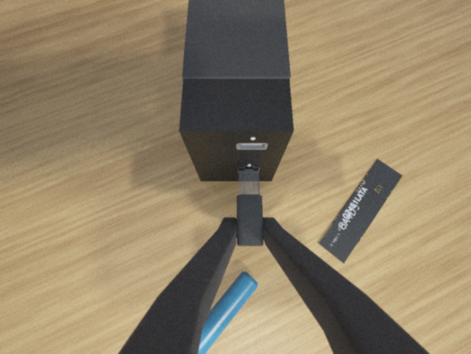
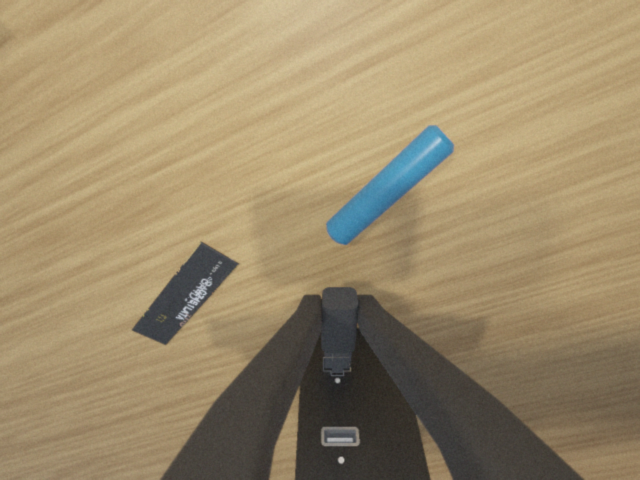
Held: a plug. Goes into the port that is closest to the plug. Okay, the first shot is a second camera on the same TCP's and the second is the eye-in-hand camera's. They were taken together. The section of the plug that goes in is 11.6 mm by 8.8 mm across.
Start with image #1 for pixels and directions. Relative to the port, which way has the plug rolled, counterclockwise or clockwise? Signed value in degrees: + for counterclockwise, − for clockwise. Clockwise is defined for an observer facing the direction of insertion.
0
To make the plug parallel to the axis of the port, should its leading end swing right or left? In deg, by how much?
0 degrees
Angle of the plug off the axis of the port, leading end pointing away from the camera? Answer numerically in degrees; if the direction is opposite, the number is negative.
0
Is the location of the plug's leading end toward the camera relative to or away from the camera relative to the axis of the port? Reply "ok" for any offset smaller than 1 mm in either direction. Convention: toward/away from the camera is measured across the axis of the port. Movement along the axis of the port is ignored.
ok
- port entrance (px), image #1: [248, 170]
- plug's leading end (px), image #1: [248, 172]
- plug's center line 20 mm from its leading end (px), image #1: [249, 205]
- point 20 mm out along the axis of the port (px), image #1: [249, 203]
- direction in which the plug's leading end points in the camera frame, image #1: [0.00, -0.95, 0.33]
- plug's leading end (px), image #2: [336, 362]
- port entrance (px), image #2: [336, 364]
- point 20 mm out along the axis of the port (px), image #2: [338, 335]
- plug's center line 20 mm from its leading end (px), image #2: [338, 334]
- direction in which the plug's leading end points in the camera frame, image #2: [0.00, 0.81, 0.59]
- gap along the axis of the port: 1 mm
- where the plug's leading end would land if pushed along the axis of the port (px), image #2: [336, 364]
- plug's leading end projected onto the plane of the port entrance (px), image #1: [248, 170]
